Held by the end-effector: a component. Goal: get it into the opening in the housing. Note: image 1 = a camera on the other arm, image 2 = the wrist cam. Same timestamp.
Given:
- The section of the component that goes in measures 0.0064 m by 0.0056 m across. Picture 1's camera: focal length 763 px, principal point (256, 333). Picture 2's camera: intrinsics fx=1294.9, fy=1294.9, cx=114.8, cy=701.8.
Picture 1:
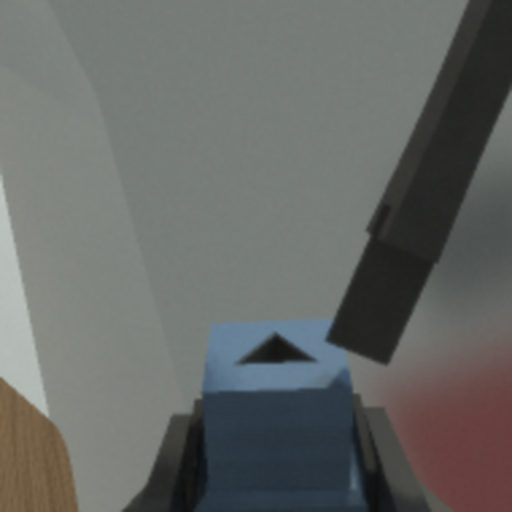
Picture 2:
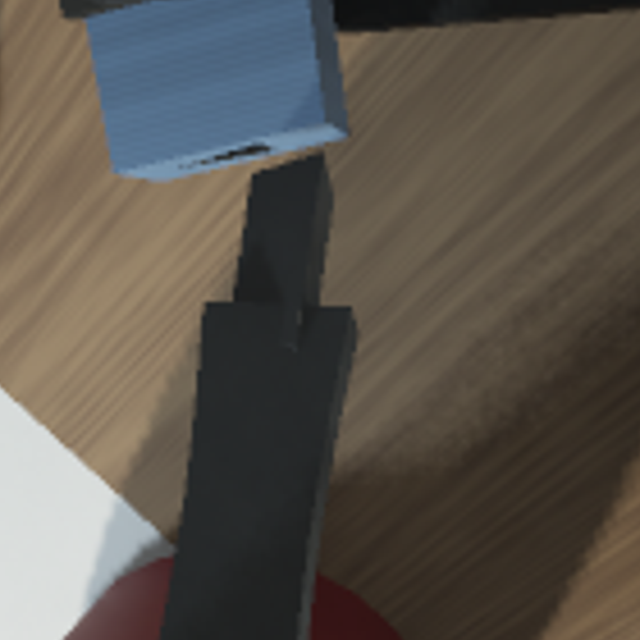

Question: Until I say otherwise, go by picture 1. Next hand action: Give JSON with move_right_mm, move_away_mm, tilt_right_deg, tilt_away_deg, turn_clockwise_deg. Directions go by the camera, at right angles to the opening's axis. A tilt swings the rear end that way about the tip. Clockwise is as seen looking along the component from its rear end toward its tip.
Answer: {"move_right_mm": -7.6, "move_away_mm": 5.4, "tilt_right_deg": -24, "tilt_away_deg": -15, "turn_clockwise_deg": -1}
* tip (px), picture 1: (353, 349)
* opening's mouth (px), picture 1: (275, 352)
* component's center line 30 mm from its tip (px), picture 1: (492, 36)
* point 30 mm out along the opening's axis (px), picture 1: (264, 41)
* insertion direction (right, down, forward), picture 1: [0.04, 0.90, 0.43]
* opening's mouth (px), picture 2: (236, 154)
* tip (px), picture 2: (303, 173)
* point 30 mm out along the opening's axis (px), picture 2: (296, 540)
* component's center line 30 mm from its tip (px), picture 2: (241, 594)
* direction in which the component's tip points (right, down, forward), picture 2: [0.15, -0.99, 0.06]
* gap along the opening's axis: 2.9 mm
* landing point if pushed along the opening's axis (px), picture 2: (297, 128)
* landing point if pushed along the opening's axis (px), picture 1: (352, 376)
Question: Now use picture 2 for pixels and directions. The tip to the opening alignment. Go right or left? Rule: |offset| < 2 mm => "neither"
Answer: left
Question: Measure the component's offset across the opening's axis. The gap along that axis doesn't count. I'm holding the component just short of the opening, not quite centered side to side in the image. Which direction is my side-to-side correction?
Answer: Leftward.
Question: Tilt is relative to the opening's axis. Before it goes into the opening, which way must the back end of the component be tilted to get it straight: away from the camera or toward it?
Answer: The back end must be tilted 23° away from the camera.
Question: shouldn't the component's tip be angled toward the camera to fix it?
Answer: yes
